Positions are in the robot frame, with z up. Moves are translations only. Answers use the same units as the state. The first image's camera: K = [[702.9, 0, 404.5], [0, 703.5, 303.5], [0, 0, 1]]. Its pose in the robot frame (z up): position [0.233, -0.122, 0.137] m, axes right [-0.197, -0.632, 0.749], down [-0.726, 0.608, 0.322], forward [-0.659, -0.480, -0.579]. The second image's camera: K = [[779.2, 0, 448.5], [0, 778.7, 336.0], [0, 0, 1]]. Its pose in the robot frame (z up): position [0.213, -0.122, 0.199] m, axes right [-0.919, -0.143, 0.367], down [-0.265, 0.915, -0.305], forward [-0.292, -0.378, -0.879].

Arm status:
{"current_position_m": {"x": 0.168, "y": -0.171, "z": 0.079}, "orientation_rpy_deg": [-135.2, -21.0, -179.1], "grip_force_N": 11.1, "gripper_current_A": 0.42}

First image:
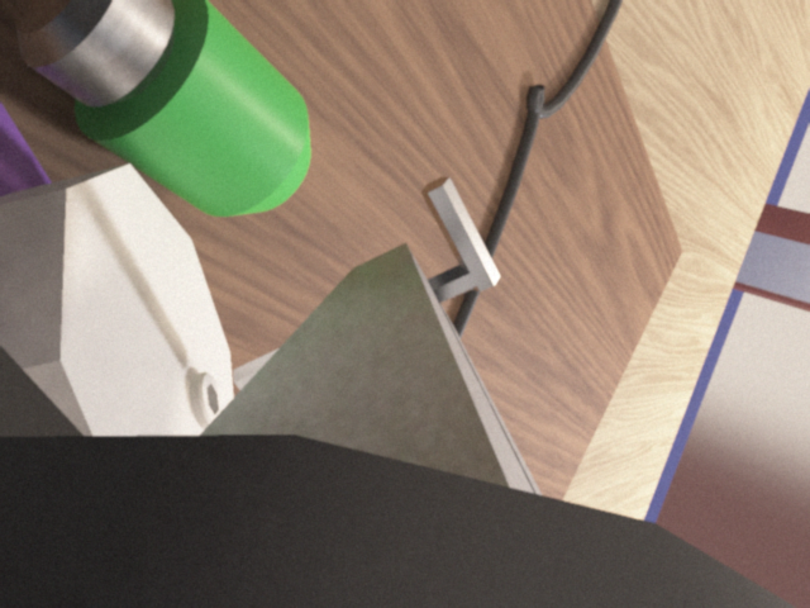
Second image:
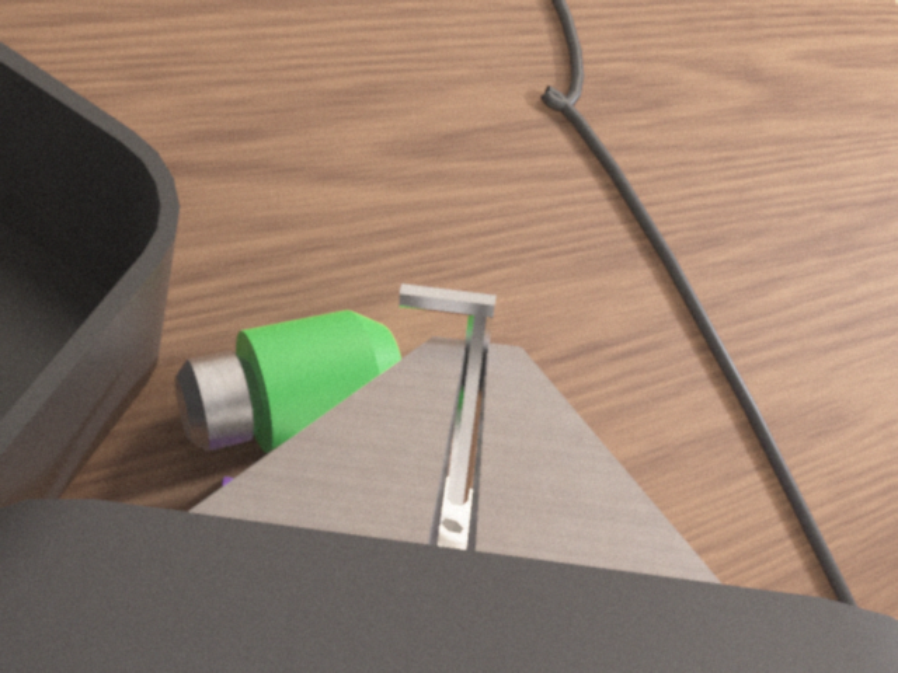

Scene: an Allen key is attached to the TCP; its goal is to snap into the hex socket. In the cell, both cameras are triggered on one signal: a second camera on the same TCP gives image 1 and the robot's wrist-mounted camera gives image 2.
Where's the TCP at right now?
{"x": 0.168, "y": -0.171, "z": 0.079}
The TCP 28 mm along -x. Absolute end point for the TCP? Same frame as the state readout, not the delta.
{"x": 0.140, "y": -0.171, "z": 0.079}
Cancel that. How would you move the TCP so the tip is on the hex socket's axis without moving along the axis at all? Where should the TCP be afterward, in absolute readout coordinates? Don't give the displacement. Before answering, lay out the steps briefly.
Now at {"x": 0.168, "y": -0.171, "z": 0.079}
Move by {"x": 0.000, "y": 0.002, "z": 0.002}
x: 0.168 + 0.000 = 0.168
y: -0.171 + 0.002 = -0.169
z: 0.079 + 0.002 = 0.081
Answer: {"x": 0.168, "y": -0.169, "z": 0.081}
